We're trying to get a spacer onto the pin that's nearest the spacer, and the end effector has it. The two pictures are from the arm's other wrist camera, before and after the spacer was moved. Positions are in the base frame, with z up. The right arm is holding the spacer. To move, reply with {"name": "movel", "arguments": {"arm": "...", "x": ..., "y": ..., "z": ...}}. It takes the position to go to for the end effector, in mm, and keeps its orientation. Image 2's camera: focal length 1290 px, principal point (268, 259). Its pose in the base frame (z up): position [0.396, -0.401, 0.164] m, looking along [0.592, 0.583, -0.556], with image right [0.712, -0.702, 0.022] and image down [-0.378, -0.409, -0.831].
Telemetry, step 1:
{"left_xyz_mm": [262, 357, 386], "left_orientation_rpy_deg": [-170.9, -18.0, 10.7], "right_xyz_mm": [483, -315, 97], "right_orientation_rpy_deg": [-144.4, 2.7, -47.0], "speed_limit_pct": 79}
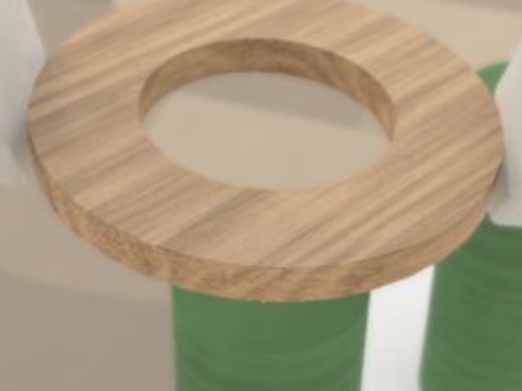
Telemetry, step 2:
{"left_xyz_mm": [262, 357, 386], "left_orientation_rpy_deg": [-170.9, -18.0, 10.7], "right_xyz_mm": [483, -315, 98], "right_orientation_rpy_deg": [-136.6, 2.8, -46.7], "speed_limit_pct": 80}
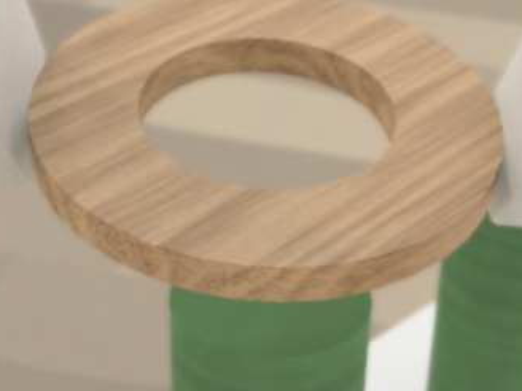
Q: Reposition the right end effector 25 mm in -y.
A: {"name": "movel", "arguments": {"arm": "right", "x": 483, "y": -340, "z": 98}}
